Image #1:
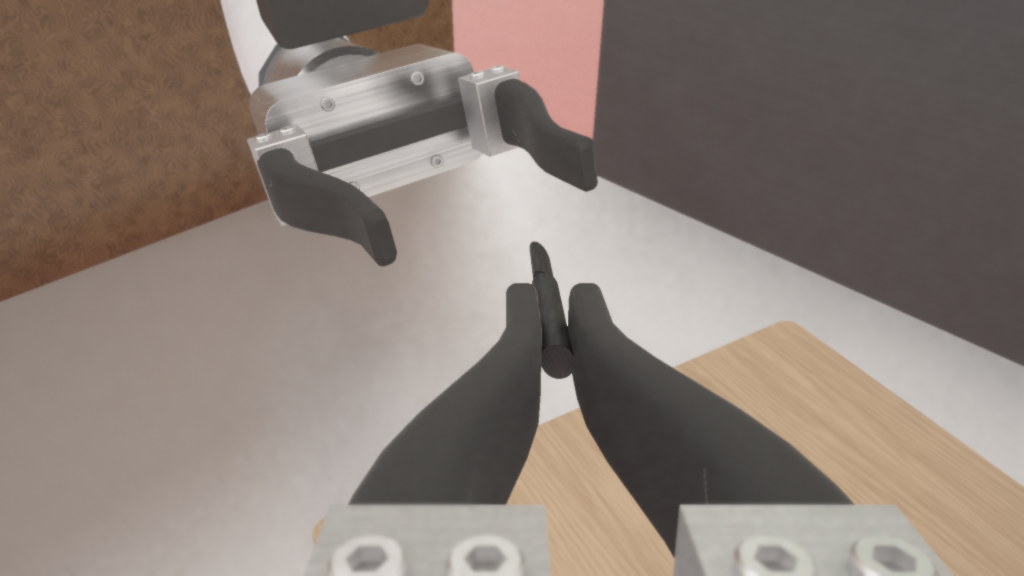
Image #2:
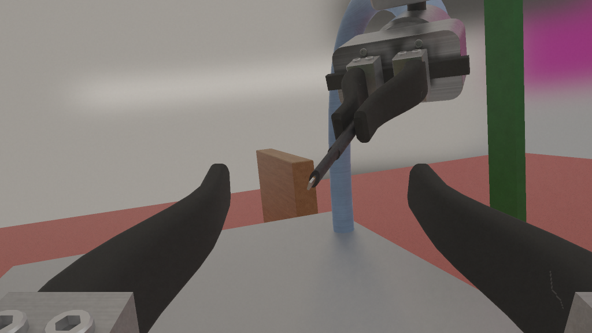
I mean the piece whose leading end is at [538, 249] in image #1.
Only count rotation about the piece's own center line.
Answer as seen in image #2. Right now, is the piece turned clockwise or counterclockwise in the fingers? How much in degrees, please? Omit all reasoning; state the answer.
28° clockwise
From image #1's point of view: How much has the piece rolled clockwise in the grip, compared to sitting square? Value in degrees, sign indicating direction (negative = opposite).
-28
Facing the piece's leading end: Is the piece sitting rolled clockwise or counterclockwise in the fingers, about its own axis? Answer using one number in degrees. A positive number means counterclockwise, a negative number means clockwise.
-28
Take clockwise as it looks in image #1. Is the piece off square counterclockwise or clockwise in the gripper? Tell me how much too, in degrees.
28° counterclockwise
